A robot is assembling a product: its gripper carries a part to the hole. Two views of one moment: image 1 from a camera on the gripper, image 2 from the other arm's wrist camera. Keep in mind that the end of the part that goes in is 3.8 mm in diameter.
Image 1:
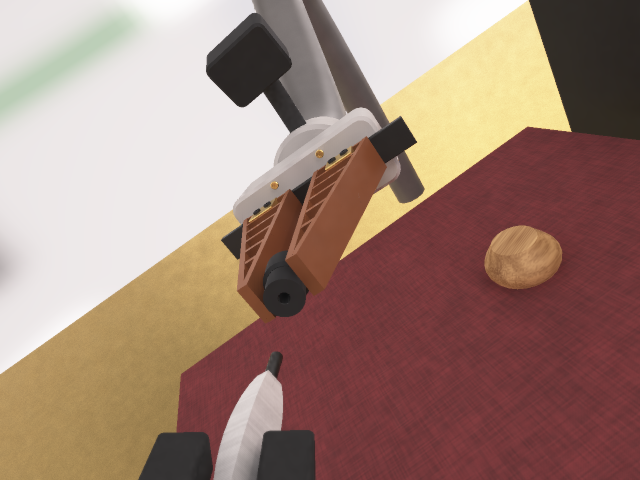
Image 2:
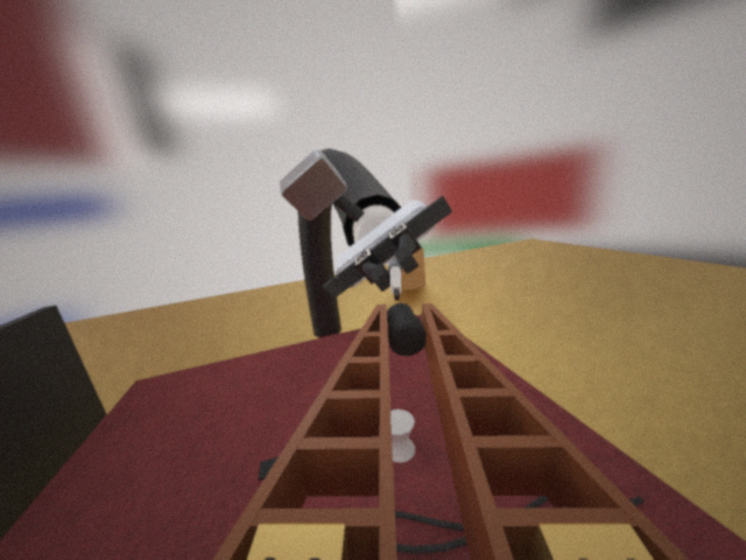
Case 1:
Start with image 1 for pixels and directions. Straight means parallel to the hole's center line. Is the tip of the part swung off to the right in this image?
Yes.
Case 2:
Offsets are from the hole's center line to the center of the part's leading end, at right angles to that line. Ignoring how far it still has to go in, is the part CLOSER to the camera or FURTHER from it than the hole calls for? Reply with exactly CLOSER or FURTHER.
FURTHER
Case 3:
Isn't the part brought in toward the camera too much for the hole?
No
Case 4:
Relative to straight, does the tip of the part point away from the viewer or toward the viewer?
toward
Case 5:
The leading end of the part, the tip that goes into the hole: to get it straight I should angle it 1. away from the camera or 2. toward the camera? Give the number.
1
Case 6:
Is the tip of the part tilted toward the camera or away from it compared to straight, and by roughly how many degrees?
Toward the camera, 4.9°
